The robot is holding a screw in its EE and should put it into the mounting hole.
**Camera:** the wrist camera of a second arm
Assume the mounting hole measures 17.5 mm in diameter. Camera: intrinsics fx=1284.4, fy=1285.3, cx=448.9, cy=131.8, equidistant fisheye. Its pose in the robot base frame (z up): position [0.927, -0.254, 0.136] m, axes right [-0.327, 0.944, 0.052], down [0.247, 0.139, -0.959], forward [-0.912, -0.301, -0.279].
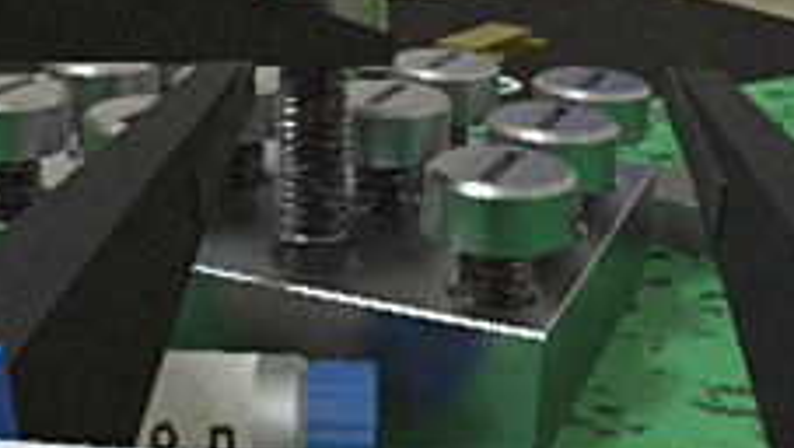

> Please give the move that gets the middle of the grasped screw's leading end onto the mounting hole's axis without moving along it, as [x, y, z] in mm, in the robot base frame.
[4.2, 2.1, 0.0]

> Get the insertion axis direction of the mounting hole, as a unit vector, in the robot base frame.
[0.00, 0.00, -1.00]

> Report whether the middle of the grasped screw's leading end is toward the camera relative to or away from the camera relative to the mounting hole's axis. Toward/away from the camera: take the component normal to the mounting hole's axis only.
Away

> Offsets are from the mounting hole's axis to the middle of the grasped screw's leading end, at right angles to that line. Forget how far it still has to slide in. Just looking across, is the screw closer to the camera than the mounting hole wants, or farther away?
farther away

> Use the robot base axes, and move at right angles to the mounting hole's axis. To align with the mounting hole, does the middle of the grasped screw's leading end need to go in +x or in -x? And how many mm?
+x, 4.2 mm

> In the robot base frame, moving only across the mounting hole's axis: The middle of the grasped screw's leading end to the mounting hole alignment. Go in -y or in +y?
+y

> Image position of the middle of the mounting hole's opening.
[312, 256]

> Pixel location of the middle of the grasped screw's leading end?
[312, 232]

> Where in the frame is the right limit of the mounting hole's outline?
[353, 257]

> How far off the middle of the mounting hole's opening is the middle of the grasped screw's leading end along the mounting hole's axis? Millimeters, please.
3.7 mm

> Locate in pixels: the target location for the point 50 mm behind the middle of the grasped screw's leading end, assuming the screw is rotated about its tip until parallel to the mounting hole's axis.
[317, 4]

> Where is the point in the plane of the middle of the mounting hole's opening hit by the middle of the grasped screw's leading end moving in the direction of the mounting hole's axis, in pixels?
[312, 248]

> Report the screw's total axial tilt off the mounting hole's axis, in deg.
2°
